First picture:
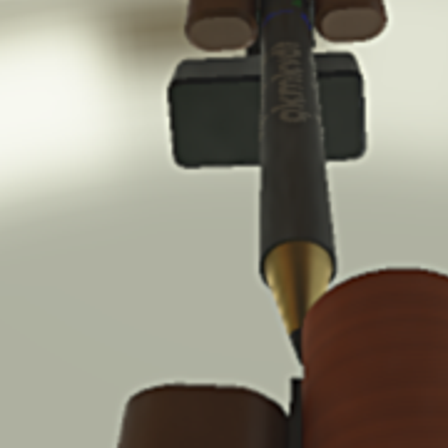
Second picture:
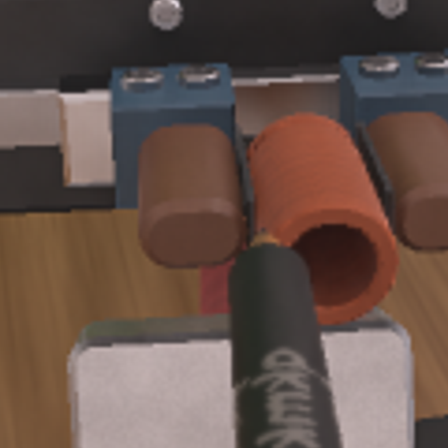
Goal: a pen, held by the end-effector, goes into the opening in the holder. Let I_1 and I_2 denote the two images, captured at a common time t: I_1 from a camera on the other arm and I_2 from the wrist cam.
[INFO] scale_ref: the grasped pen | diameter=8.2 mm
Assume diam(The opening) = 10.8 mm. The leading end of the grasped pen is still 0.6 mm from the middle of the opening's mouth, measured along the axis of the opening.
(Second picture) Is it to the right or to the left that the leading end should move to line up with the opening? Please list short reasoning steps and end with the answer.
Leading end at (262, 231), opening at (331, 267)
Gap along the axis ≈ 0.6 mm
Pushed straight in, it lands at (262, 229)
Its miss has a component of 58.0 px to the left
Scale that way ≈ 8.94 px/mm
Offset = 58.0 / 8.94 = 6.5 mm
=> Right
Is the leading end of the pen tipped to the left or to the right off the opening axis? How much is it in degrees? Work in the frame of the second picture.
1° right
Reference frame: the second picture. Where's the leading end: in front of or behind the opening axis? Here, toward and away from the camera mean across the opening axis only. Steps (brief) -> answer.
The second picture: leading end at (262, 231), opening at (331, 267)
The first picture: leading end at (303, 362), opening at (393, 327)
Let g be the gap along the axis, d the offset away from the second picture's camera, and s the offset to the right in the second picture
s ≈ -6.5 mm
In the second picture it looks -6.0 mm out along the axis: 0.48 g + 0.88 d + 0.04 s = -6.0
In the first picture it looks -2.5 mm out along the axis: 0.74 g + 0.63 d - 0.22 s = -2.5
Solving: g = 0.5 mm, d = -6.8 mm
=> In front
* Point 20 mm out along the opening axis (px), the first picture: (378, 186)
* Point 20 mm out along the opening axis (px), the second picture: (358, 358)
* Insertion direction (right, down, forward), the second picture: [-0.04, -0.27, 0.96]
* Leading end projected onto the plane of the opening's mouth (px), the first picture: (303, 367)
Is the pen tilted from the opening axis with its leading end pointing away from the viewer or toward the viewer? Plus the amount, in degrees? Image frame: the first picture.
5° toward
